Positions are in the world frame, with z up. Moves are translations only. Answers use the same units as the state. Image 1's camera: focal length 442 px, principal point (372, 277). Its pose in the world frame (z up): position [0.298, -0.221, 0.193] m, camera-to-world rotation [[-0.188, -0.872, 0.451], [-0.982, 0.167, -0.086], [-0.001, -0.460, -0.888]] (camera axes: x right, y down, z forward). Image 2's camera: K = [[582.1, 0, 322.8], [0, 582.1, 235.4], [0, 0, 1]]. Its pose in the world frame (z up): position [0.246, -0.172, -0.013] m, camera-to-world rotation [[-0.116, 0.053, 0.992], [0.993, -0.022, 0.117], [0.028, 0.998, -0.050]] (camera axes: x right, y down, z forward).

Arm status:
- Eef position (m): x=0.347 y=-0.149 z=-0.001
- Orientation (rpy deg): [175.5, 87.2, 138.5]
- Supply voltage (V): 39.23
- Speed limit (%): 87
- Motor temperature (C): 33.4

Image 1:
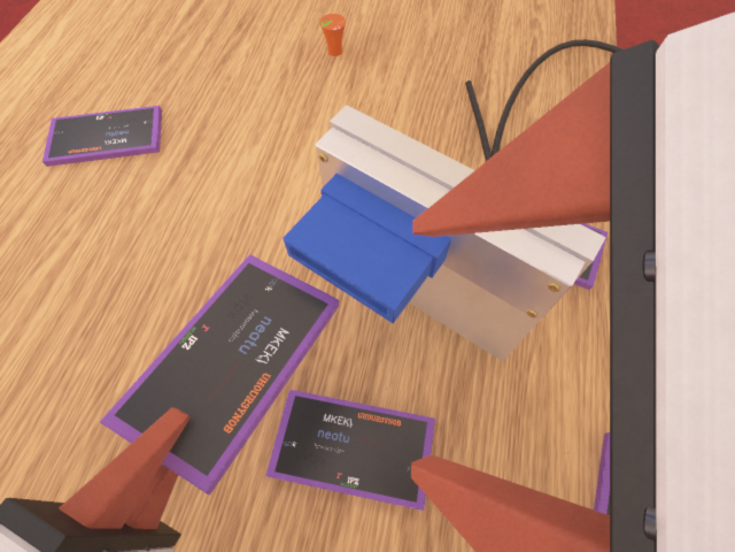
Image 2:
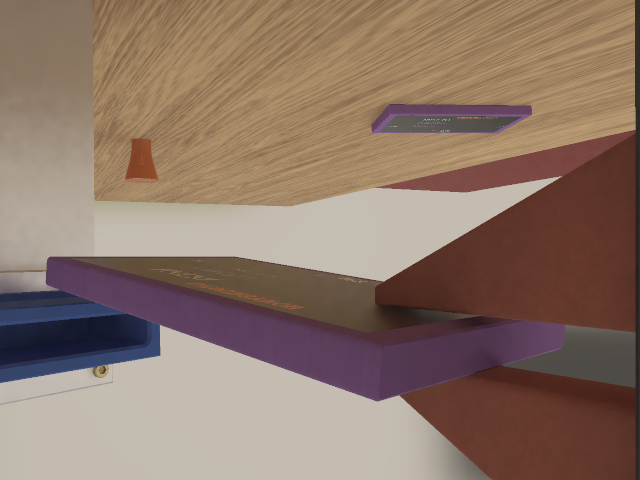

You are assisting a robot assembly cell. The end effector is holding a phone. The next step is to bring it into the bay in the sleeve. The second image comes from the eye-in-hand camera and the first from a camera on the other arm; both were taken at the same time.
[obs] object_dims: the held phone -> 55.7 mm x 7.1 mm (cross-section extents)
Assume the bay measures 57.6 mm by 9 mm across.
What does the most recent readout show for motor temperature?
33.4 C
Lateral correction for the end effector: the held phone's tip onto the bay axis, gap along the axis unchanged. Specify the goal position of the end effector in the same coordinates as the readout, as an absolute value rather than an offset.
x=0.329 y=-0.166 z=0.015
